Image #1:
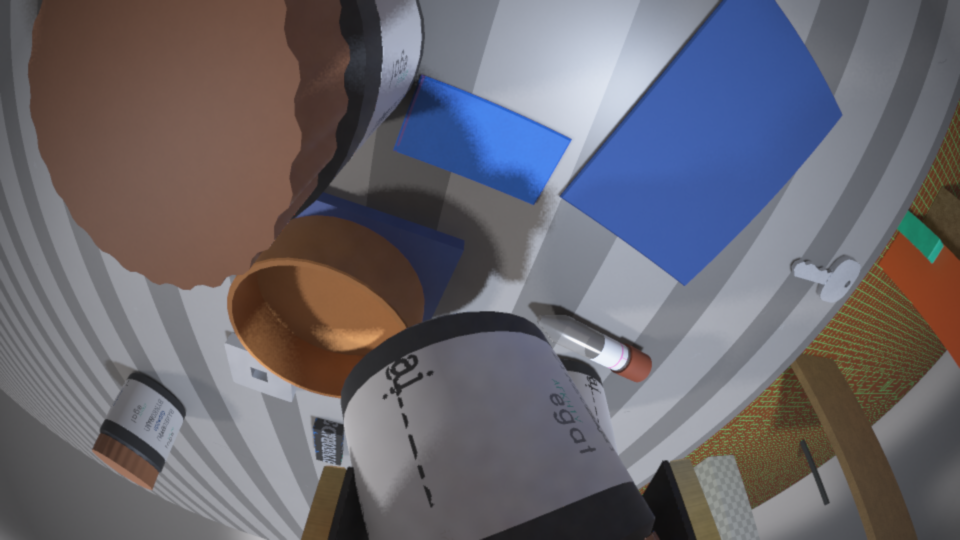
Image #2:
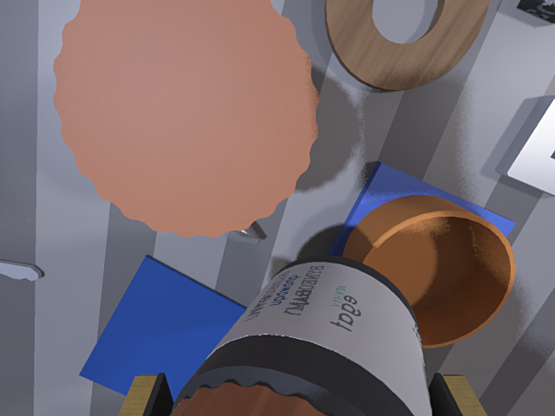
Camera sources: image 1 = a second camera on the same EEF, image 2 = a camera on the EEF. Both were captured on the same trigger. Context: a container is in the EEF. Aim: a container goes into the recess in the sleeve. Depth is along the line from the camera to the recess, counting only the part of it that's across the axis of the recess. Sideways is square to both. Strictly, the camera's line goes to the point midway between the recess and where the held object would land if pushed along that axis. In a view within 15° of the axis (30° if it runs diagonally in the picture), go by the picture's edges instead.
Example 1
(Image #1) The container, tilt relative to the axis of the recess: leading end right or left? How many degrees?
left, 21°
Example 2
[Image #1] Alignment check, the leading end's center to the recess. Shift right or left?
left
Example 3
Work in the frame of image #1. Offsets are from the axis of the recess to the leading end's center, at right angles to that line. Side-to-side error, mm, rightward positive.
33 mm
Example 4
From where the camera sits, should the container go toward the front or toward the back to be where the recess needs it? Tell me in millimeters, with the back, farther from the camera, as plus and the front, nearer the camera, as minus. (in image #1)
+17 mm
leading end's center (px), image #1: (446, 381)
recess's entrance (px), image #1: (315, 342)
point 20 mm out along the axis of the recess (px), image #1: (293, 403)
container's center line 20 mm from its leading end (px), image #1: (477, 461)
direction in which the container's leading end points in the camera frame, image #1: [-0.36, -0.63, 0.69]
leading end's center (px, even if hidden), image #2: (334, 323)
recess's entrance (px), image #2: (433, 286)
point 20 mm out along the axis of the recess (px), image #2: (470, 326)
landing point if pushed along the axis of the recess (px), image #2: (326, 296)
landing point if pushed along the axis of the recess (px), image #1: (450, 335)
